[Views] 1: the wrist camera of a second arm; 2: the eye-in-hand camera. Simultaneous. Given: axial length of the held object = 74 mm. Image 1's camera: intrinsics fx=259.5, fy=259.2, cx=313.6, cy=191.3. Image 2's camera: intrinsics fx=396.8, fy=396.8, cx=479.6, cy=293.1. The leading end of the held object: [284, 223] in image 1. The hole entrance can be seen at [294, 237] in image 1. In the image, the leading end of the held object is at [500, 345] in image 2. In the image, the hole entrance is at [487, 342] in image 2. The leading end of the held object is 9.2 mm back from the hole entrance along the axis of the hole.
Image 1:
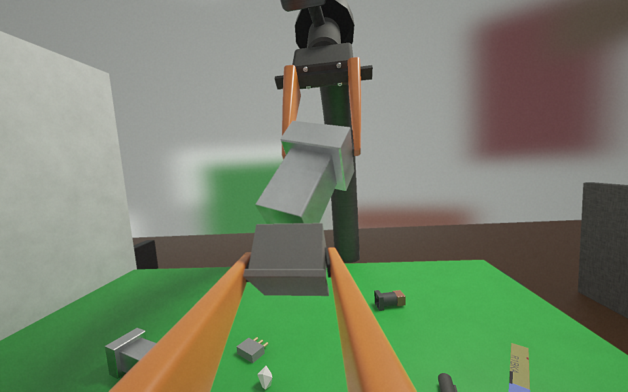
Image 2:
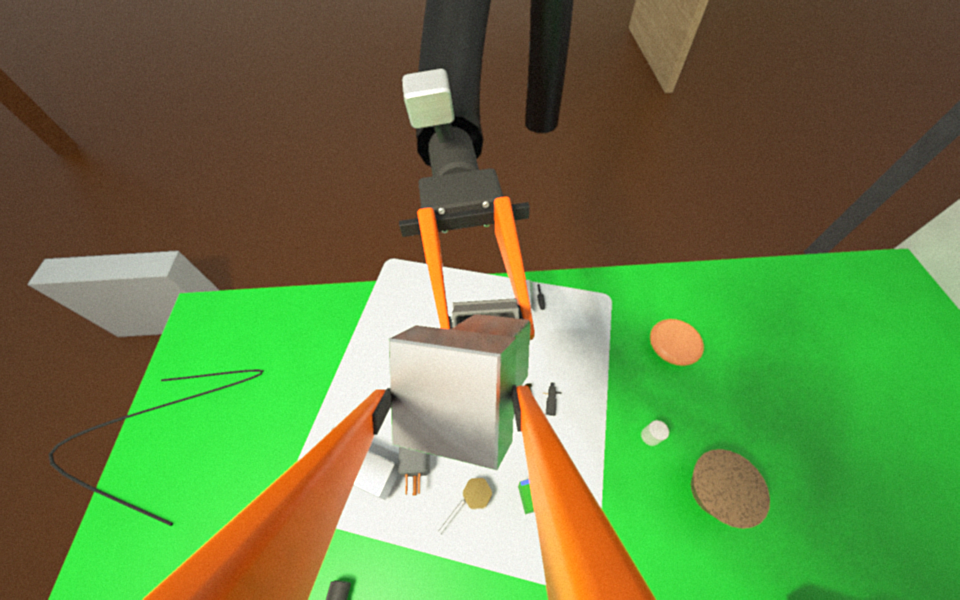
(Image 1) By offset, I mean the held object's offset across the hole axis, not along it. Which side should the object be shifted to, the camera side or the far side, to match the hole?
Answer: The camera side, 1.2 mm.

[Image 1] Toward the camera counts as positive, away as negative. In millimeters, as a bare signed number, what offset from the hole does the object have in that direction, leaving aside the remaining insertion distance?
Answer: -1.2

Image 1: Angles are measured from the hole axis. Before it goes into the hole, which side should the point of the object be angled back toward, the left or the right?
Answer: It should be angled back toward the right.

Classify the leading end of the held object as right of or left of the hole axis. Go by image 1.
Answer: Left

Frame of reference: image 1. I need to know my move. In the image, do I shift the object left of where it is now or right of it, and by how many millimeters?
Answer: Right of it, 7.2 mm

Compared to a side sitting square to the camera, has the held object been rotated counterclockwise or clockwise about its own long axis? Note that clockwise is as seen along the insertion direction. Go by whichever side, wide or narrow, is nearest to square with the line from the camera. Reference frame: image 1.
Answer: Clockwise

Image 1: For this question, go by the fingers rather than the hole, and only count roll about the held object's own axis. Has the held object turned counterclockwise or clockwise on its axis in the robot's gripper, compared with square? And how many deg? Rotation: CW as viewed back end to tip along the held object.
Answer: Clockwise, 2.6 deg

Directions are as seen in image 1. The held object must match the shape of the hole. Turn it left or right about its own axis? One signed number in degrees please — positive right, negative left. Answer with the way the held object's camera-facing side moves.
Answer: +5.4

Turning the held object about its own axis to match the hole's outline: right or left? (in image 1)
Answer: Right
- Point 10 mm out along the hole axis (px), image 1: [295, 222]
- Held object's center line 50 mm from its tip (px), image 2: [465, 380]
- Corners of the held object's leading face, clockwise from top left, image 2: [473, 313], [530, 320], [528, 378], [472, 369]
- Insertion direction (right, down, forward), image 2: [0.01, -0.13, 0.99]
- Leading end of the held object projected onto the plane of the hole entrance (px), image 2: [499, 341]
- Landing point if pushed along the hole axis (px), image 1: [282, 237]

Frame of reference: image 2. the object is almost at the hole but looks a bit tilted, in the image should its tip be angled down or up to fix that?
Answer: its tip should be angled down.

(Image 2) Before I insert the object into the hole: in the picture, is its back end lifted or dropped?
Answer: Dropped
